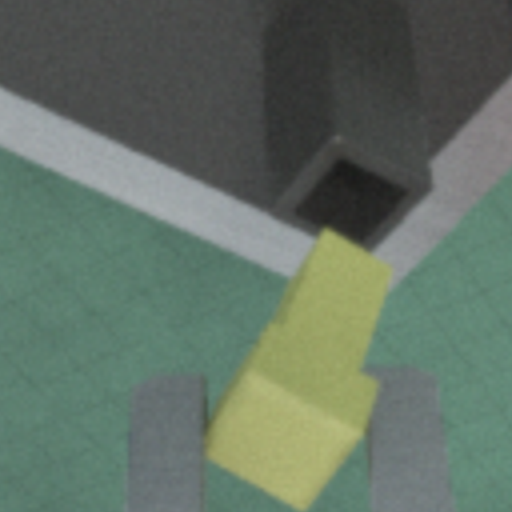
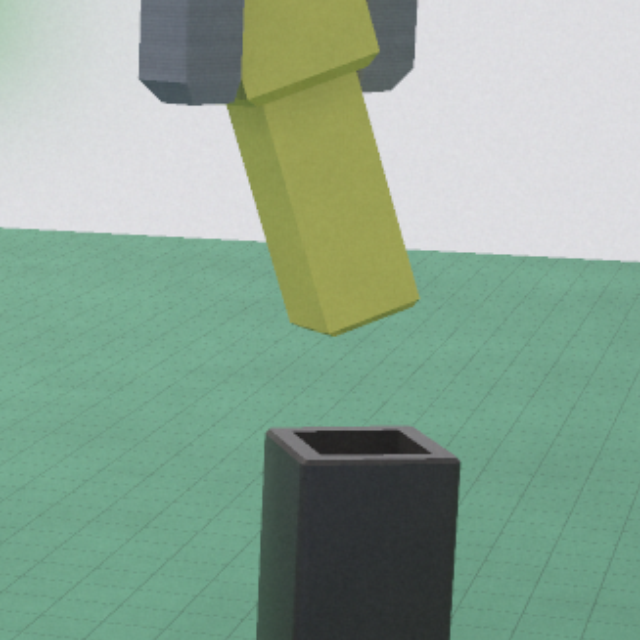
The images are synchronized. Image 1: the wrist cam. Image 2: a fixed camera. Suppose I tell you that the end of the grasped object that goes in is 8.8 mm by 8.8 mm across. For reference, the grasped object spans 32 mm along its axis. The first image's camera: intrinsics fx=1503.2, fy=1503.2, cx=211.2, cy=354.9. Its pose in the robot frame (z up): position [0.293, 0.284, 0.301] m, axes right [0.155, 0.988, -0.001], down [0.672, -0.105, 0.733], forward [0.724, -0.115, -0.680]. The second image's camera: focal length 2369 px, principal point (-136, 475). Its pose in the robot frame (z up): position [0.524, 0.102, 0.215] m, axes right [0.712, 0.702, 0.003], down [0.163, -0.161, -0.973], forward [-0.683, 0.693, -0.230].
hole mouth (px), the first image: (350, 202)
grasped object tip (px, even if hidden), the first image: (341, 272)
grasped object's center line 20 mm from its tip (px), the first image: (301, 378)
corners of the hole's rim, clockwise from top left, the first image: (340, 156), (411, 191), (360, 245), (290, 212)
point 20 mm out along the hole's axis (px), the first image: (362, 326)
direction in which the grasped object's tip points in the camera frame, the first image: [0.27, -0.58, 0.77]
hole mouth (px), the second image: (360, 442)
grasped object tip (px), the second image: (355, 317)
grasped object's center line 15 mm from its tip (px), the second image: (309, 156)
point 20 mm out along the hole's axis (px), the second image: (372, 220)
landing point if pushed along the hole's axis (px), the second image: (349, 445)
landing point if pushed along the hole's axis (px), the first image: (335, 203)
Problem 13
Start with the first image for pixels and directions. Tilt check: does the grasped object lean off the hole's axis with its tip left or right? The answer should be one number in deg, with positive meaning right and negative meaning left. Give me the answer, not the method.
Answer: 14
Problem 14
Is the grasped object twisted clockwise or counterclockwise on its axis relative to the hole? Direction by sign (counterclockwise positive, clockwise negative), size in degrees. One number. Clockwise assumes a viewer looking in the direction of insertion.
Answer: 8
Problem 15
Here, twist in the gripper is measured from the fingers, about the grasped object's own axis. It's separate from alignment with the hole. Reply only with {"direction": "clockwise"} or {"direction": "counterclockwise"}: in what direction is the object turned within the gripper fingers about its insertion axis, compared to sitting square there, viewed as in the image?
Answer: {"direction": "clockwise"}
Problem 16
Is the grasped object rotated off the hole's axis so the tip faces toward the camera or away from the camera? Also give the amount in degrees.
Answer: 12 degrees away
